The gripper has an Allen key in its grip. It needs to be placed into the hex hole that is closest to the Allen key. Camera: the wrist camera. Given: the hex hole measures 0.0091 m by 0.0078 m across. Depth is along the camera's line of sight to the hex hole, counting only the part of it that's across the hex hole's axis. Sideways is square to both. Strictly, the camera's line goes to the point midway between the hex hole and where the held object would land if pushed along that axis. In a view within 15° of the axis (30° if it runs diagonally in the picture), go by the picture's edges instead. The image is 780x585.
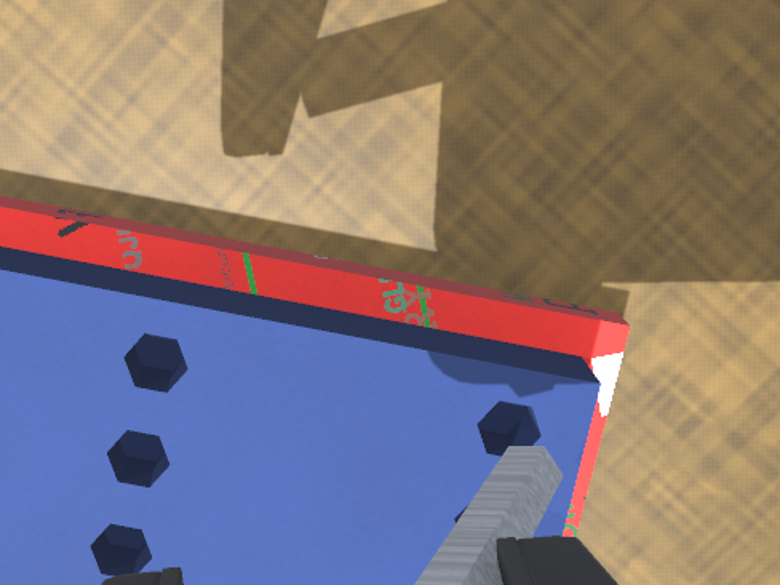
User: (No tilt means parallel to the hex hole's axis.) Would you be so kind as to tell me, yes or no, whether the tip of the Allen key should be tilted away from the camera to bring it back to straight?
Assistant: No
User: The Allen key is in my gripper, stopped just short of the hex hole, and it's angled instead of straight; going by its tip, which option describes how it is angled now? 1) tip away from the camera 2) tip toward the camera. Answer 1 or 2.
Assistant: 1
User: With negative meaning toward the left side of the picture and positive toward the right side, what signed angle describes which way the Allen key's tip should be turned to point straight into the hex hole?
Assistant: -15°
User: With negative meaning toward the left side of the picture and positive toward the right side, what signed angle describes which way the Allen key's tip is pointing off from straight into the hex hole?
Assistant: +15°
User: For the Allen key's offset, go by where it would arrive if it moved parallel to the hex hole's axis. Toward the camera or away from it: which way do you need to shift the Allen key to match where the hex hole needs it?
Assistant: Away
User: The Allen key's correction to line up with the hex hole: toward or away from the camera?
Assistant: Away
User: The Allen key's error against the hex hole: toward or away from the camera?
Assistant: Toward
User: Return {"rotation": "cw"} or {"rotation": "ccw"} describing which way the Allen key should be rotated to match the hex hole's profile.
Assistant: {"rotation": "cw"}
